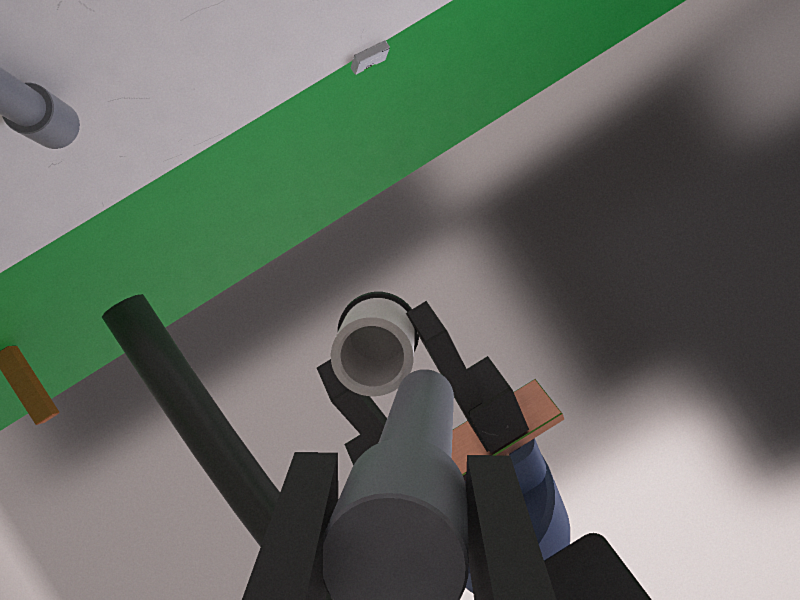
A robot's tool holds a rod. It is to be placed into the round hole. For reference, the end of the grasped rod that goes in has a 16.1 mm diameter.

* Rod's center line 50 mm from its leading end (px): (410, 471)
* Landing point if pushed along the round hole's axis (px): (425, 391)
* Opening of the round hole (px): (372, 357)
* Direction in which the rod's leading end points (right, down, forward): [0.09, -0.14, 0.98]

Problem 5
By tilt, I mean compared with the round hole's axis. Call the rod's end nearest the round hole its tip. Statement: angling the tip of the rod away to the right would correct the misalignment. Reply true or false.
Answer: false

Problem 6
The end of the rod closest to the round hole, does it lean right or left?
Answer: It leans right.

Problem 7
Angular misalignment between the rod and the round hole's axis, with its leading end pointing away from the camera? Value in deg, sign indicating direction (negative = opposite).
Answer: 5

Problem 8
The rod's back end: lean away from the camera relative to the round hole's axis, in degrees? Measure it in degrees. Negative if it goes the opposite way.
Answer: -5

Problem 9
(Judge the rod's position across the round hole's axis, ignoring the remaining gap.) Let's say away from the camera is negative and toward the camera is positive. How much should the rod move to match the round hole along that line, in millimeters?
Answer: +8.6 mm

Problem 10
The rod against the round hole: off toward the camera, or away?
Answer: away
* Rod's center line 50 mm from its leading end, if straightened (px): (426, 493)
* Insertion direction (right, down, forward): [0.03, -0.23, 0.97]
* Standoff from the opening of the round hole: 4.0 mm
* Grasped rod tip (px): (425, 396)
